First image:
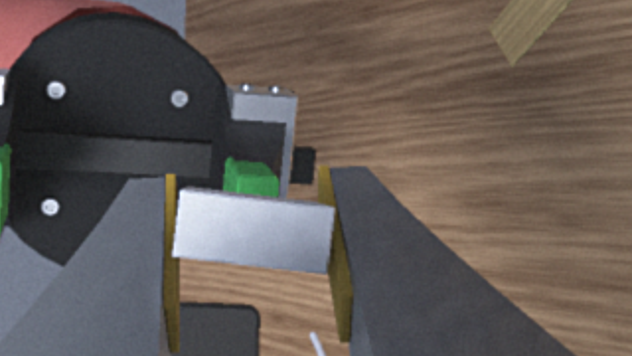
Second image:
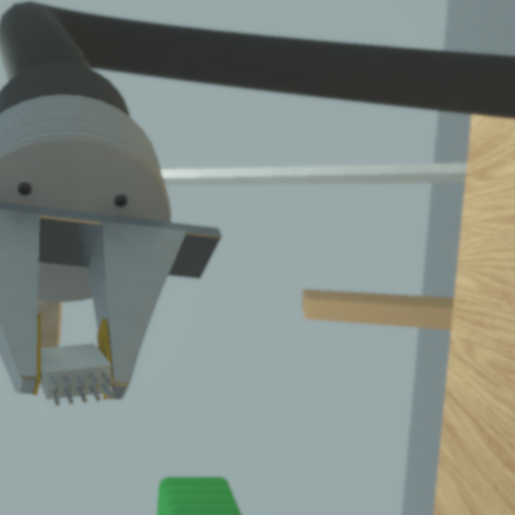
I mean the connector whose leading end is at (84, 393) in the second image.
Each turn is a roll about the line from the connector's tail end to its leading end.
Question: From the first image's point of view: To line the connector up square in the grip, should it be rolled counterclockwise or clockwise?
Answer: Counterclockwise

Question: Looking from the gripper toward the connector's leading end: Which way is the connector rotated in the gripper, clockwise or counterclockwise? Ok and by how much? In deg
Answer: 10 degrees clockwise

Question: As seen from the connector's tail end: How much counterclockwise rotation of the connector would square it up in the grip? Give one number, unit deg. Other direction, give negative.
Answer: 10
